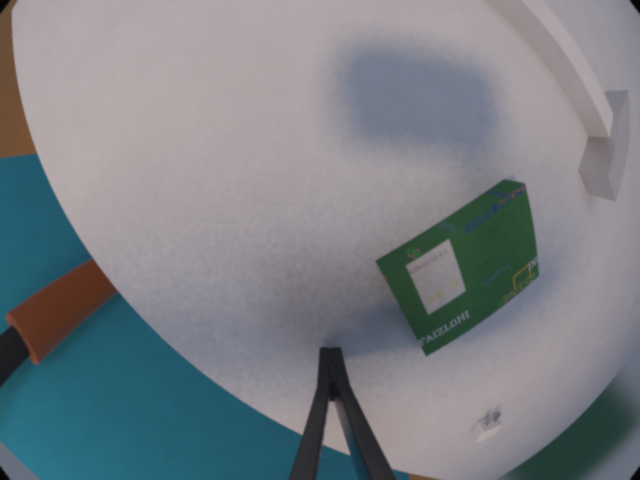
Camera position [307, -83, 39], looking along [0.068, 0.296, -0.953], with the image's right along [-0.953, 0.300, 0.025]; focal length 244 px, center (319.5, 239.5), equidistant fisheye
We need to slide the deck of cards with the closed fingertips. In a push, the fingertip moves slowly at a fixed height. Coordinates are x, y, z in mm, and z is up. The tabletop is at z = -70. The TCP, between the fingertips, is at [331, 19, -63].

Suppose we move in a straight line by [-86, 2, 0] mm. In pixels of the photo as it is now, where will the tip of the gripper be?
[466, 313]

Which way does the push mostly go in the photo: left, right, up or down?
right

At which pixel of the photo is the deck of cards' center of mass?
[471, 270]

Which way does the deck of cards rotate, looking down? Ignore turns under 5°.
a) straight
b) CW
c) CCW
c

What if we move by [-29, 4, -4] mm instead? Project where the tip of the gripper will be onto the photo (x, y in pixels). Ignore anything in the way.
[378, 345]

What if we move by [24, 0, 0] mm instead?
[291, 366]

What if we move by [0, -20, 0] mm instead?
[318, 333]

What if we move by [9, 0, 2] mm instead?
[314, 363]
